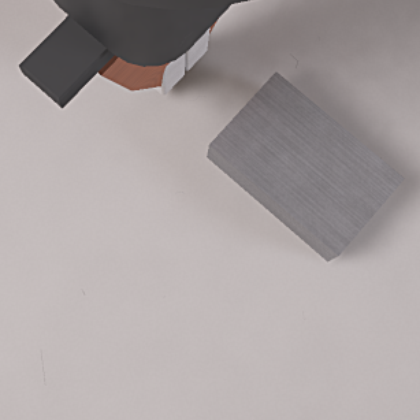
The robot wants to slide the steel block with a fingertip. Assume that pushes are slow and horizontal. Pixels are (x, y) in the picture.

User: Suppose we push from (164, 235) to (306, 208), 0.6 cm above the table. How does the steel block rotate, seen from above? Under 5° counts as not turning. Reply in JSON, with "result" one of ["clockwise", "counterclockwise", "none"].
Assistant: {"result": "counterclockwise"}
